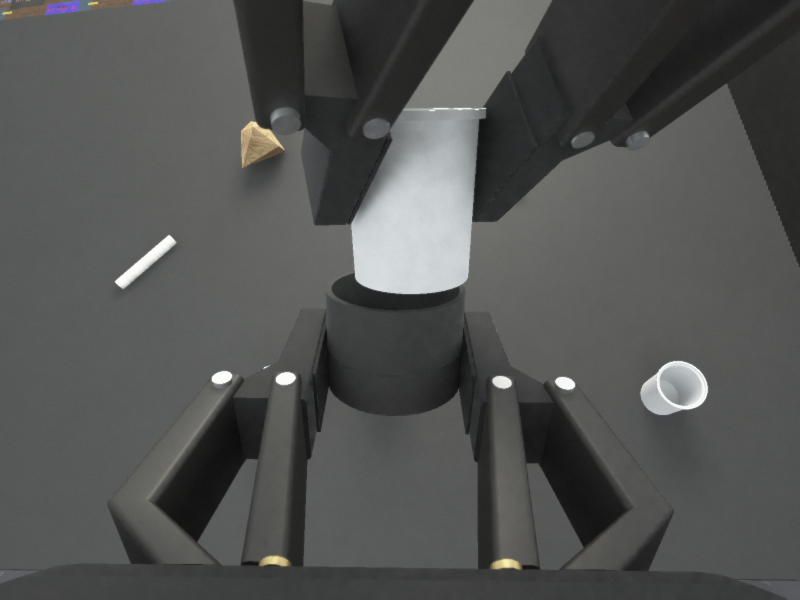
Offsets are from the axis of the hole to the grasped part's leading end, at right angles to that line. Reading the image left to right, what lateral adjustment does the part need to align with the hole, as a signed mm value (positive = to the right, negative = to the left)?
-4 mm
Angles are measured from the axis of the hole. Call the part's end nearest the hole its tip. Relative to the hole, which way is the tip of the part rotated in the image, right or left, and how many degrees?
Right, 2 degrees
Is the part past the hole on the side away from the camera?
No
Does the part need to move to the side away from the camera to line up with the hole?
Yes
